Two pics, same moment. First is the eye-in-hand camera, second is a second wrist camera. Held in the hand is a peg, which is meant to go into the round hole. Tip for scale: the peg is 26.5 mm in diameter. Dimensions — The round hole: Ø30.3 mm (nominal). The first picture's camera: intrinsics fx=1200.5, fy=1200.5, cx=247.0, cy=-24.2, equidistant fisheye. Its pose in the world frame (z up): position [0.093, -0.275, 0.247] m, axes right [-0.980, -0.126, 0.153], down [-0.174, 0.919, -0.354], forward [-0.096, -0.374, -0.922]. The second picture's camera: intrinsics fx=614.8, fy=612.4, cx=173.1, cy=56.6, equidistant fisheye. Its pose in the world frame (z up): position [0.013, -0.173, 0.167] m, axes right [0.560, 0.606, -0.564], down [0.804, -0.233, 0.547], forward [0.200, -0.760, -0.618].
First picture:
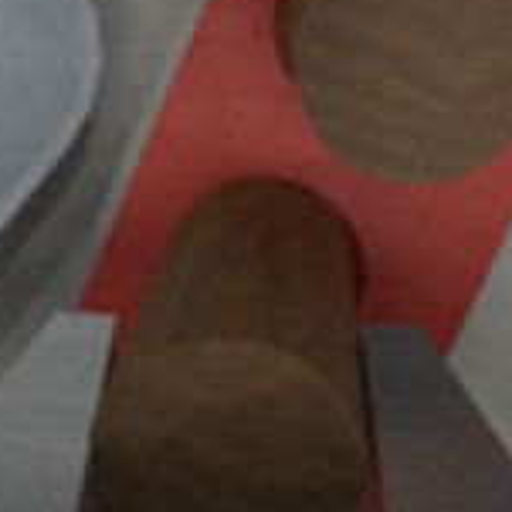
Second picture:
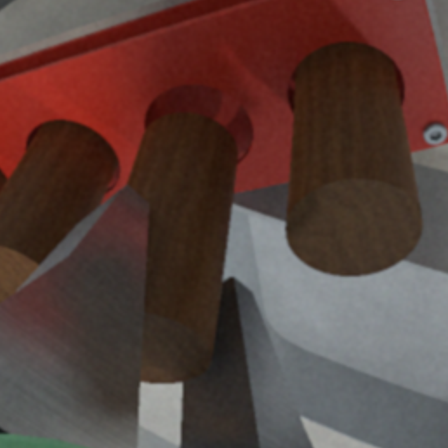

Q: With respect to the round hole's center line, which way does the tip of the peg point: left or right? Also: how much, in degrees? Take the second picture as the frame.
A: left, 2.4°

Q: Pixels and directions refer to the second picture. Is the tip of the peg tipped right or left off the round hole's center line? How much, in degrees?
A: left, 2.4°

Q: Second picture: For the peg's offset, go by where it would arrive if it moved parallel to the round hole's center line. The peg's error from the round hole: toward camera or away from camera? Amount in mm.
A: Away from camera, 3.1 mm.

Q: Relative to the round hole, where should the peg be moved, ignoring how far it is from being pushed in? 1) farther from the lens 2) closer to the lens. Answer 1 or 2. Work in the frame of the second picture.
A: 2
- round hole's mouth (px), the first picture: (264, 276)
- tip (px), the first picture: (257, 268)
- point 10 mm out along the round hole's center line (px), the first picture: (264, 297)
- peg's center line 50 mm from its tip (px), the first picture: (234, 413)
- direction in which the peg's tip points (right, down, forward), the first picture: [0.05, -0.06, 1.00]
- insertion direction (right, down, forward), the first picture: [0.02, -0.05, 1.00]
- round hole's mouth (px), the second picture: (198, 131)
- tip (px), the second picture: (189, 152)
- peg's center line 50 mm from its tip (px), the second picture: (155, 300)
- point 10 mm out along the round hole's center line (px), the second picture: (191, 153)
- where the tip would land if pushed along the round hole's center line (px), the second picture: (192, 139)
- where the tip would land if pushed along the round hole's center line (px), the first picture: (258, 257)
